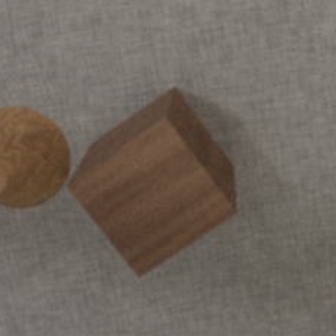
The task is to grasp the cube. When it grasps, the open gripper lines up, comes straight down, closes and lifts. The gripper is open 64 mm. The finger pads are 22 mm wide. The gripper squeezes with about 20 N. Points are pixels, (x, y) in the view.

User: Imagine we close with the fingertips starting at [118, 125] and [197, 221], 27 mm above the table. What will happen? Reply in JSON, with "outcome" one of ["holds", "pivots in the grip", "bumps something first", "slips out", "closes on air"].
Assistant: {"outcome": "holds"}
